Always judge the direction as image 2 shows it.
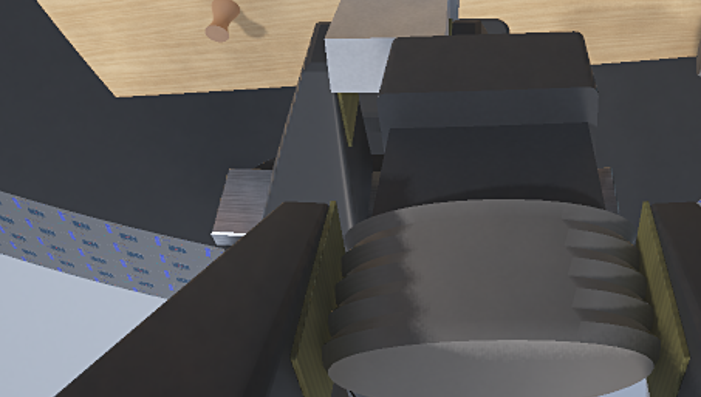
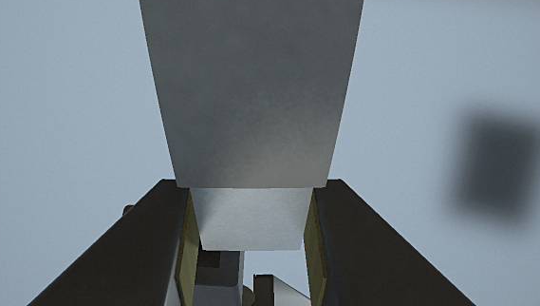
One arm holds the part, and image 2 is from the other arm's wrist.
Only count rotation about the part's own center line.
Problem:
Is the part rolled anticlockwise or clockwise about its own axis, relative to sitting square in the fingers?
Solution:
clockwise
